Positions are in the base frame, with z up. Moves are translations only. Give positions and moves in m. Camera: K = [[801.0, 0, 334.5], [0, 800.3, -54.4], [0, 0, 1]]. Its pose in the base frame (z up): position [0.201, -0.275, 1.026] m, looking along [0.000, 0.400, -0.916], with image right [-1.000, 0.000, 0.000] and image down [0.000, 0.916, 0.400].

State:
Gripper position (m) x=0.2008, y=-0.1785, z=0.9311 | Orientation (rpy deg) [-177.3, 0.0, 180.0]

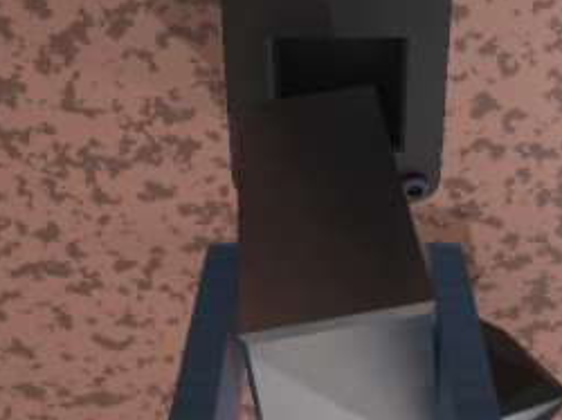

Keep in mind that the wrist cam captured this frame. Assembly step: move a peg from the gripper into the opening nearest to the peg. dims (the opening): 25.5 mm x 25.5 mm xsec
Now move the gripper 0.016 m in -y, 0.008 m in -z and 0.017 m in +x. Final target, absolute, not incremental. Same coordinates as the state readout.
x=0.2178, y=-0.1945, z=0.9231
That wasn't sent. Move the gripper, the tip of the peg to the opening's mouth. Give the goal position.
x=0.1962, y=-0.1817, z=0.9194
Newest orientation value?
[-177.3, 0.0, 180.0]
